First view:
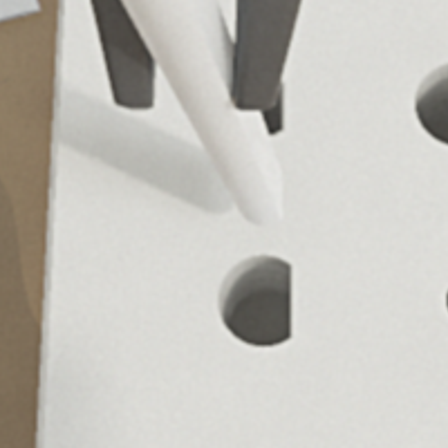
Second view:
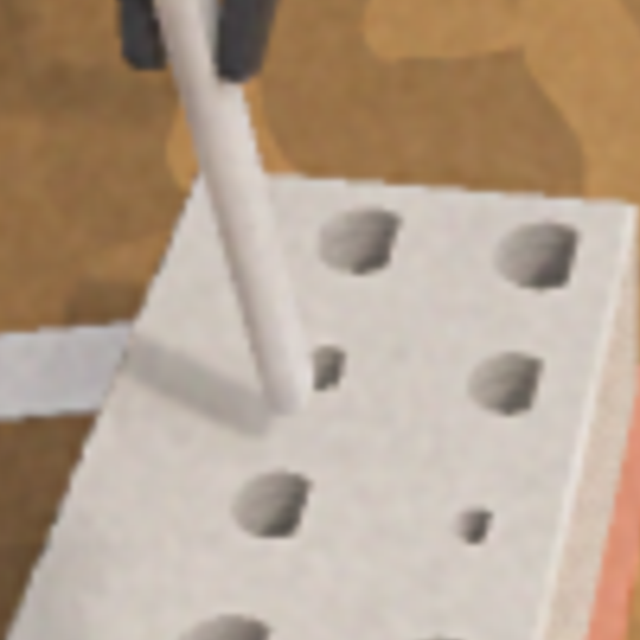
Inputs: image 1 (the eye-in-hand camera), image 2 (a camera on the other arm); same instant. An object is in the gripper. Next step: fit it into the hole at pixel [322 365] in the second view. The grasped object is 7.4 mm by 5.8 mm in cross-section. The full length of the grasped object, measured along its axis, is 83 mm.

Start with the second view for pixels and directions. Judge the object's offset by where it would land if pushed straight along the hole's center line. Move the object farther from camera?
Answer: Yes

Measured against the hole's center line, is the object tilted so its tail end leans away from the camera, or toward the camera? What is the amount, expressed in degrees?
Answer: Away, 1 deg

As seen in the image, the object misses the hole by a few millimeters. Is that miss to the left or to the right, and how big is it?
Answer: To the left, 4.4 mm

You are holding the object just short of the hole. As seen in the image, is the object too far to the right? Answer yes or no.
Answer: No

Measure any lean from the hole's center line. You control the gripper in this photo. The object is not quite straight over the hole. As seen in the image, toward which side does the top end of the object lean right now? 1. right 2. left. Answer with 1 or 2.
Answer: 2

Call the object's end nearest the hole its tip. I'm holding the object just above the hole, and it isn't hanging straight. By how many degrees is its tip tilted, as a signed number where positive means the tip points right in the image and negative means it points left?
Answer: 4°

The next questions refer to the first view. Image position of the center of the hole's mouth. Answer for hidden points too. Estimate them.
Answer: (263, 105)

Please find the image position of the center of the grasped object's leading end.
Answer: (265, 197)

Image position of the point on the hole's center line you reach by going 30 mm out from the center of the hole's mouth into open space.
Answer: (256, 29)

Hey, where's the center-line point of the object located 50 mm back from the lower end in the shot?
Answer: (210, 75)

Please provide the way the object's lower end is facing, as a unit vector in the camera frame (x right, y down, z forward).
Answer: [0.14, 0.32, 0.94]

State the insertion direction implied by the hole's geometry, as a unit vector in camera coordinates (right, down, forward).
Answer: [0.07, 0.33, 0.94]

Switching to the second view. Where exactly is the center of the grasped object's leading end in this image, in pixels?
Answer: (293, 395)

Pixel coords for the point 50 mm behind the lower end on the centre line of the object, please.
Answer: (208, 72)

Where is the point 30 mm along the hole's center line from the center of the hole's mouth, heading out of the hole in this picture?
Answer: (297, 190)

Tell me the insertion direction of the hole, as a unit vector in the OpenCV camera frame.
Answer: [0.05, 0.63, 0.77]

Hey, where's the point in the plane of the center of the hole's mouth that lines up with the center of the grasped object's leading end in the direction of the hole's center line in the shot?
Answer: (300, 441)

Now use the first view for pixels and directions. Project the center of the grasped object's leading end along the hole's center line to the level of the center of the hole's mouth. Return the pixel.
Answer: (266, 212)
